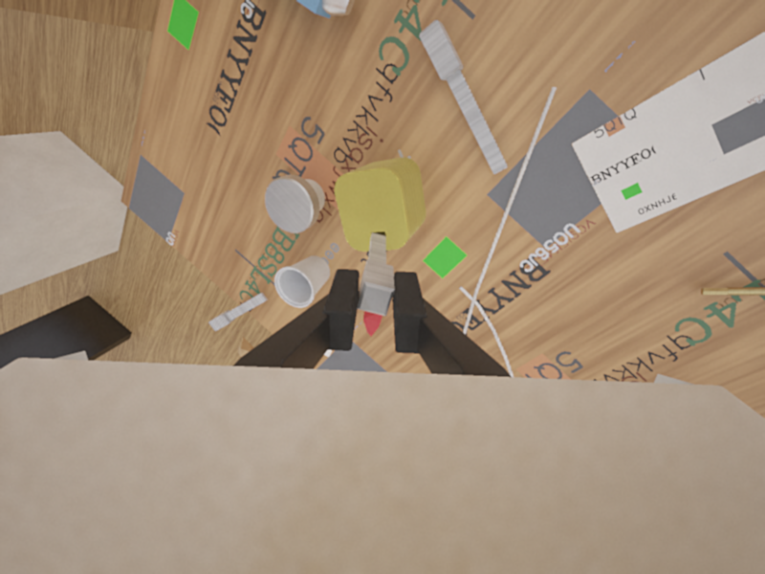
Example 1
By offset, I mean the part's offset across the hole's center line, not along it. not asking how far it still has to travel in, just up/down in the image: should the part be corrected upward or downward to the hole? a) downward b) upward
a

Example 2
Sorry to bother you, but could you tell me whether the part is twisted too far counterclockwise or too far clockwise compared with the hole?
Clockwise

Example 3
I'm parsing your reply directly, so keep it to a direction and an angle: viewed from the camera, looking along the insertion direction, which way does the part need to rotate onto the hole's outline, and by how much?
counterclockwise 26°

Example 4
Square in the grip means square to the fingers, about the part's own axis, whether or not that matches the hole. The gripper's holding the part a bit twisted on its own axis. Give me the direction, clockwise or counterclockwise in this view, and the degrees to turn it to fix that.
Counterclockwise, 13°

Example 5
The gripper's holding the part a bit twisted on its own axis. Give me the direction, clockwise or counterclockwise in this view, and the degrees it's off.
Clockwise, 13°

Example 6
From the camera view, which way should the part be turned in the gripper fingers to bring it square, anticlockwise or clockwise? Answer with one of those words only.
anticlockwise

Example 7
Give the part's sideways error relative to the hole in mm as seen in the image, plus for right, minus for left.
+3 mm

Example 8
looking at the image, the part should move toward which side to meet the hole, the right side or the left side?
the left side

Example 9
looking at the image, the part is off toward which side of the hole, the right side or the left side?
the right side

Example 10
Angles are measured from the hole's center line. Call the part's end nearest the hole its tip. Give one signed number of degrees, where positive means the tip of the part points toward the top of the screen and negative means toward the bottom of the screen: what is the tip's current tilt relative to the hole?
-5

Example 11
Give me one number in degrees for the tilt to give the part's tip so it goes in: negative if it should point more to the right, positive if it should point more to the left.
-21°
